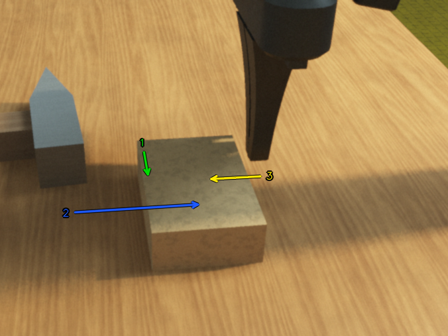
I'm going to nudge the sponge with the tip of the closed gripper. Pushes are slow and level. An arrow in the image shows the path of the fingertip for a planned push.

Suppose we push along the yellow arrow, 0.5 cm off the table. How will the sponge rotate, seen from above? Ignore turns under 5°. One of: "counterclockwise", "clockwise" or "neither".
counterclockwise
